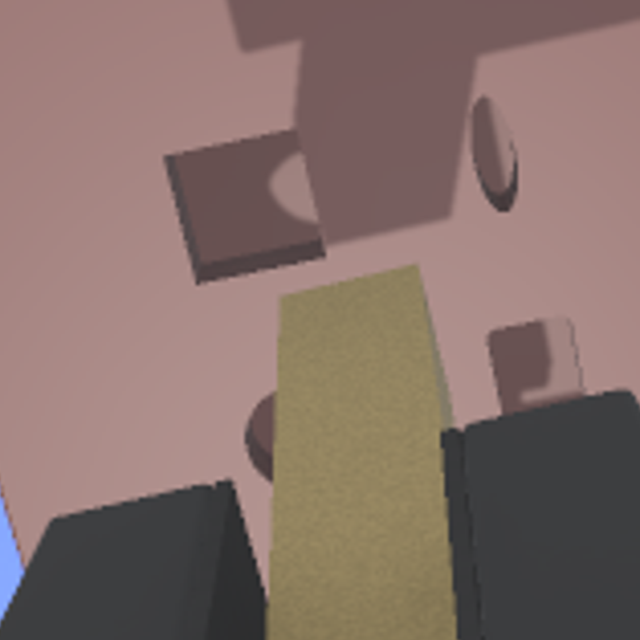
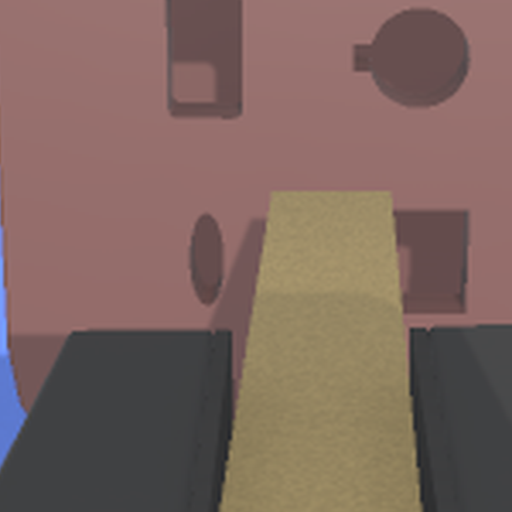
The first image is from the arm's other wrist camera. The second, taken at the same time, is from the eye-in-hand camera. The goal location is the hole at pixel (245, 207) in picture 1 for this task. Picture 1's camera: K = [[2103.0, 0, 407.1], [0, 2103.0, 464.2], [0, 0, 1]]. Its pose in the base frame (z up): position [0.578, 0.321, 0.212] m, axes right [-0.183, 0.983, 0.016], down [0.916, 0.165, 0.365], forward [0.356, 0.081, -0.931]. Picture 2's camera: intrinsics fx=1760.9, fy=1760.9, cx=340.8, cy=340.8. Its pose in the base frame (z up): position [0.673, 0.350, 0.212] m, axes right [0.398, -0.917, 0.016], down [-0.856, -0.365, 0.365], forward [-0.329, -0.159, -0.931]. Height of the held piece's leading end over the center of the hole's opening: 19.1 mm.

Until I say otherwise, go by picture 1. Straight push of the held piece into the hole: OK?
No. Shift the held piece 11 mm left and 5 mm toward the camera. Then slide it straight in.
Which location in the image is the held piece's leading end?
(365, 344)
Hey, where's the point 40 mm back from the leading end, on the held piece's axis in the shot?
(382, 581)
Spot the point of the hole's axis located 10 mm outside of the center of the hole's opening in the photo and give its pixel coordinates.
(238, 239)
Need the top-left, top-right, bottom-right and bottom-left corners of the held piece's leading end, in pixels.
(279, 296), (417, 263), (449, 391), (314, 423)
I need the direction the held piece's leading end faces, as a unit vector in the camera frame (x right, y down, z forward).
[-0.04, -0.40, 0.92]
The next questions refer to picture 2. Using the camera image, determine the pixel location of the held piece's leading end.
(332, 248)
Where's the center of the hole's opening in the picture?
(412, 262)
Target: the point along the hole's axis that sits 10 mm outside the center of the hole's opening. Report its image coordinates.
(418, 295)
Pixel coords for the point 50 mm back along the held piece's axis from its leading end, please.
(325, 464)
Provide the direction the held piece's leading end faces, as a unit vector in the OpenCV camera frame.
[0.00, -0.33, 0.95]
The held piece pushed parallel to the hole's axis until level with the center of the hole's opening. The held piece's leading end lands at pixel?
(330, 188)
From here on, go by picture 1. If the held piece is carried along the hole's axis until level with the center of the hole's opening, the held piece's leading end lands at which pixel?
(366, 274)
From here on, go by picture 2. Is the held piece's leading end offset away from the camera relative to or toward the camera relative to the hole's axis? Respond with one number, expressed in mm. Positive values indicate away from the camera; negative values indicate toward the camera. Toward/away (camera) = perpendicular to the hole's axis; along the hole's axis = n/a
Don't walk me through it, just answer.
-9
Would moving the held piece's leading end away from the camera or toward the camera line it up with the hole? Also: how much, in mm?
away, 9 mm
